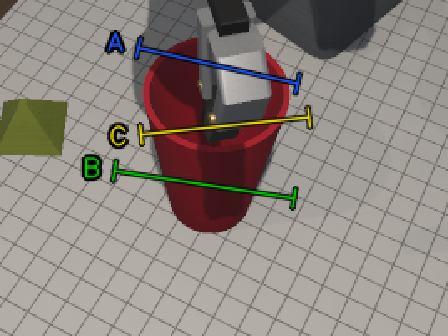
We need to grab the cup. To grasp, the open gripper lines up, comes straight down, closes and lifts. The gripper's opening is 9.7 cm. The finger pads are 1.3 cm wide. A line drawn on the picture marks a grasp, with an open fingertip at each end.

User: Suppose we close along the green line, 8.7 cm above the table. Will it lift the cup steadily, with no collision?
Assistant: No.
